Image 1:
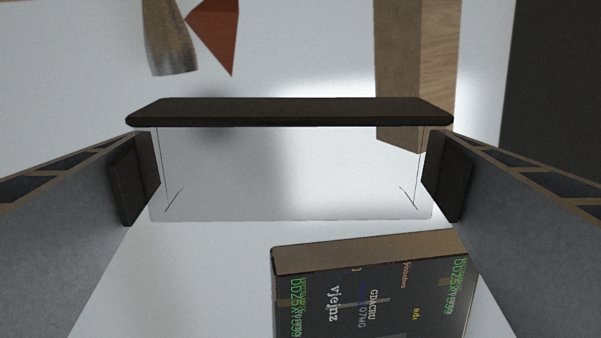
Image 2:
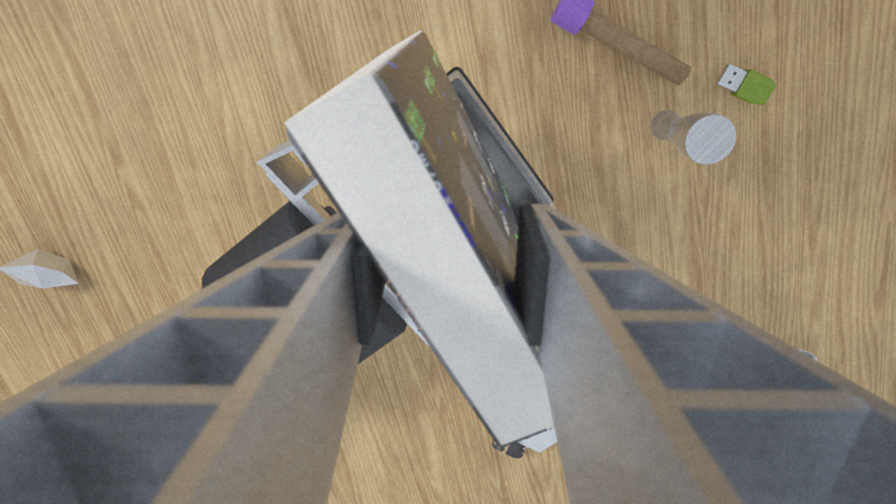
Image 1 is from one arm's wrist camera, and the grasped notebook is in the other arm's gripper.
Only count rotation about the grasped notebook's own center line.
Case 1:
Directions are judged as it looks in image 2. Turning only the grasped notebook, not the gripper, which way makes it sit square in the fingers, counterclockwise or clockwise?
Clockwise
